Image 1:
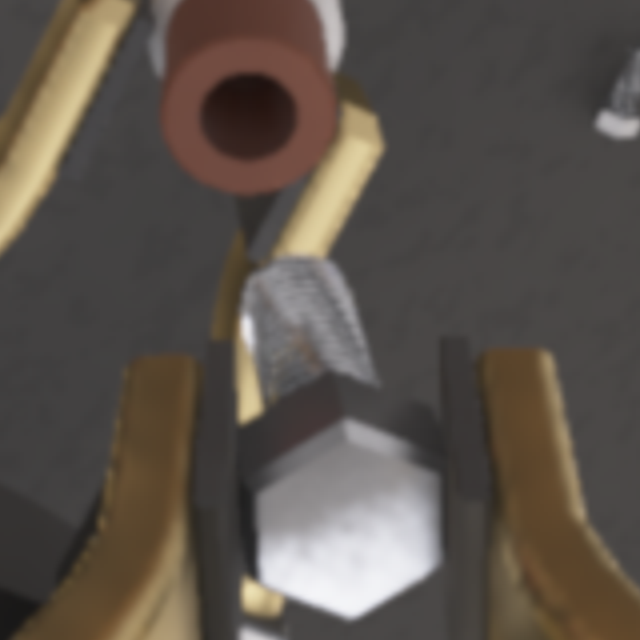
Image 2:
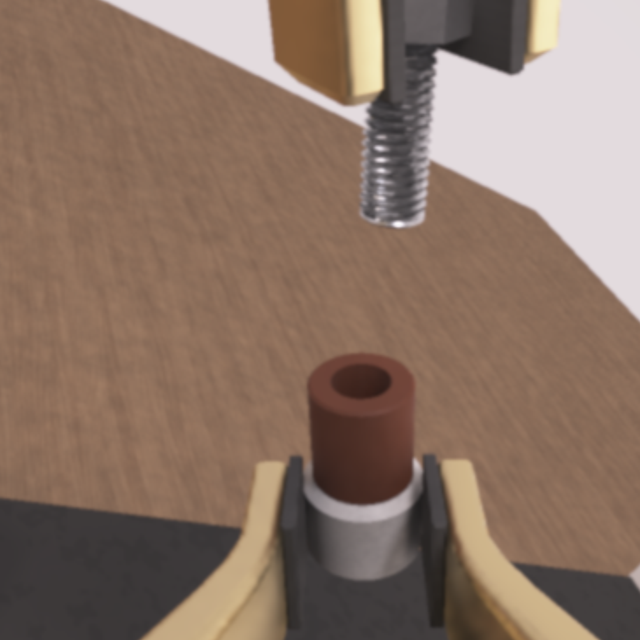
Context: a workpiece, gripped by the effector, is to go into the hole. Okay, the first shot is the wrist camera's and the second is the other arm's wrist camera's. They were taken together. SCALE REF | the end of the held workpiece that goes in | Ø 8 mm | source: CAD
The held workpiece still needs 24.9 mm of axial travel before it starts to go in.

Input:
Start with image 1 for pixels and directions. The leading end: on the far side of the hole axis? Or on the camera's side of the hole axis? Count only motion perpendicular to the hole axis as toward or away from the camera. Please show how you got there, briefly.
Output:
Image 1: leading end at (295, 298), hole at (248, 116)
Image 2: leading end at (391, 217), hole at (361, 380)
Let g be the gap along the axis, d the offset away from image 1's camera, and s the offset to the right in image 1
s ≈ 2.8 mm
In image 1 it looks 13.3 mm out along the axis: 0.42 g + 0.91 d - 0.02 s = 13.3
In image 2 it looks 19.6 mm out along the axis: 0.82 g - 0.5 d + 0.29 s = 19.6
Solving: g = 24.9 mm, d = 3.2 mm
=> Far side

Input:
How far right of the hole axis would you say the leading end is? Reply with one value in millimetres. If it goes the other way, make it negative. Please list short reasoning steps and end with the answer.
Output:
Leading end at (295, 298), hole at (248, 116)
Gap along the axis ≈ 24.9 mm
Pushed straight in, it lands at (283, 148)
Its miss has a component of 33.3 px right
Scale that way ≈ 11.88 px/mm
Offset = 33.3 / 11.88 = 2.8 mm
=> 2.8

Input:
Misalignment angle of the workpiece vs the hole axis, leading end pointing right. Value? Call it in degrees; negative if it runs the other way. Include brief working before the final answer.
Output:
Leading end at (295, 298)
20 mm back along its center line: (332, 454)
If it were straight, that would be at (307, 460)
The difference has a component of 25.2 px right
At about 15.83 px/mm, that's 25.2 / 15.83 = 1.6 mm
Its back end leans asin(1.6 / 20) = 5° that way, so its leading end points left
=> -5

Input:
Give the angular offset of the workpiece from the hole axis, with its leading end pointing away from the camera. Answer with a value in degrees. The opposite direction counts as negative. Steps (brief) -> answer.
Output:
If it were straight, the workpiece would be seen about 30° from end-on
It's seen about 30° from end-on
Its back end leans 30 - 30 = 0°
=> 0

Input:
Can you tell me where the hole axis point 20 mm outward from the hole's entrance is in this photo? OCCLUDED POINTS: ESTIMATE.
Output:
(253, 230)

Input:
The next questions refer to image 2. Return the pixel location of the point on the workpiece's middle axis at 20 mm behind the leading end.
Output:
(403, 45)

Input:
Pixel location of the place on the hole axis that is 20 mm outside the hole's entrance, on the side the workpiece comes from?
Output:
(358, 249)

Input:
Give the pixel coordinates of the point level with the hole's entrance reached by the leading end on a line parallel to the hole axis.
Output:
(391, 385)
